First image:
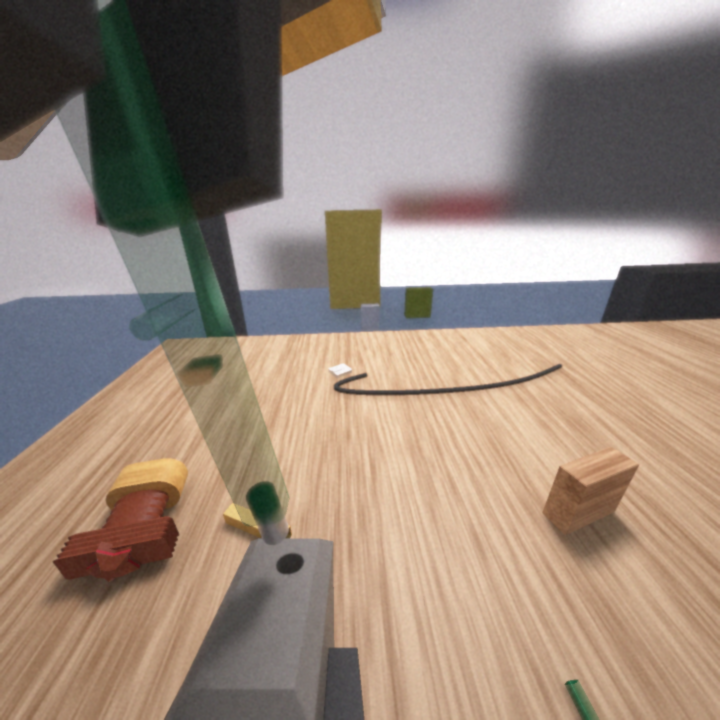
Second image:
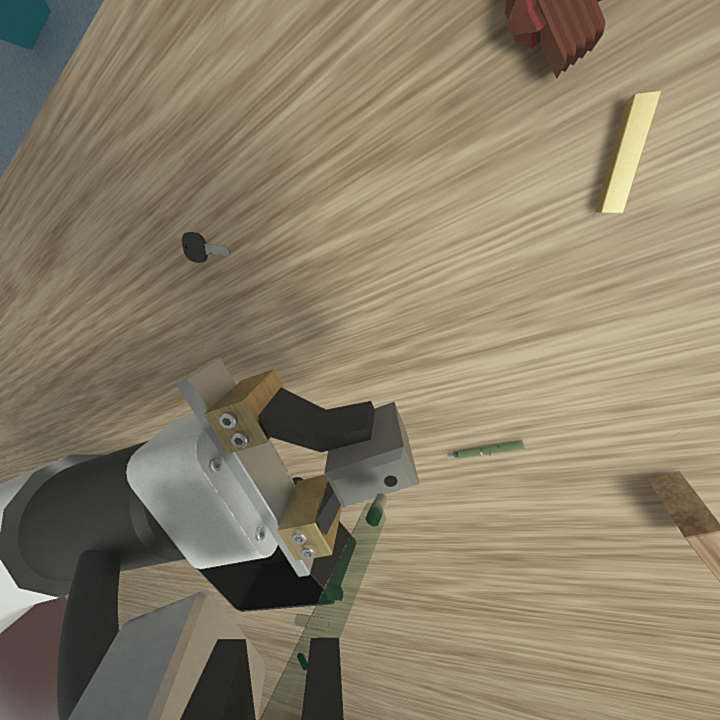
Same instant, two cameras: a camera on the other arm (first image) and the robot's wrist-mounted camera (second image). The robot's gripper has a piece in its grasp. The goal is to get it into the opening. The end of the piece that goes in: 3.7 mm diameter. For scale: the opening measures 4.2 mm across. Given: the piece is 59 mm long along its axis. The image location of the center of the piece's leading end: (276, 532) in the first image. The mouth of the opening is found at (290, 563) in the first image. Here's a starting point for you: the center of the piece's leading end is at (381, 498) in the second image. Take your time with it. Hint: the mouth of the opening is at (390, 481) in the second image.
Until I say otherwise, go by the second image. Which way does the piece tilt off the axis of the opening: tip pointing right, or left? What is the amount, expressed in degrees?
right, 20.9°

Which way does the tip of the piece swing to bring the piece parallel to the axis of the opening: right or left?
left
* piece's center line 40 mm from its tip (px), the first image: (159, 235)
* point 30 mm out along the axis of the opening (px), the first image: (284, 371)
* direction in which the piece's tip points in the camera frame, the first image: [0.14, 0.89, 0.44]
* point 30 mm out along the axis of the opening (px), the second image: (402, 579)
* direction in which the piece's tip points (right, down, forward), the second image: [0.38, -0.30, 0.88]
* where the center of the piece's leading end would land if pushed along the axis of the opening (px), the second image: (380, 481)
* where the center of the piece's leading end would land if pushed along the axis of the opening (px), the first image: (277, 578)
